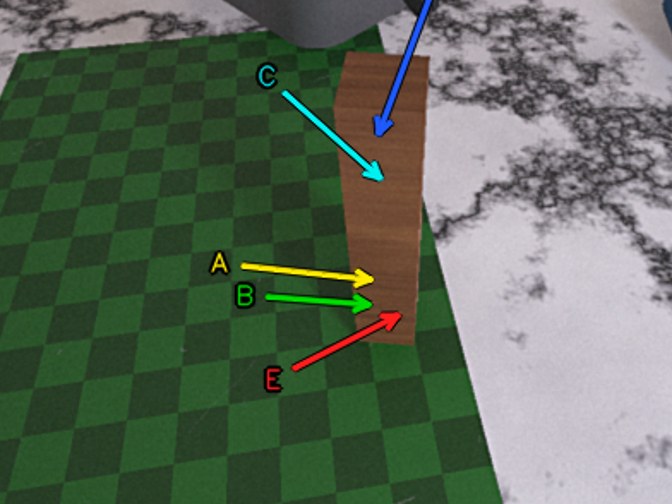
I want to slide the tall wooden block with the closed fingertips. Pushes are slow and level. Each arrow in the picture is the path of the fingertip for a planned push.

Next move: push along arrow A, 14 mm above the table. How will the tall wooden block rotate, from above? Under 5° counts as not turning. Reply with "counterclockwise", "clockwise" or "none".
clockwise

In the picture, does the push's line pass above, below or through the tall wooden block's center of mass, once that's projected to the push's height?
Above it

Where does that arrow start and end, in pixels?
From (243, 265) to (370, 279)
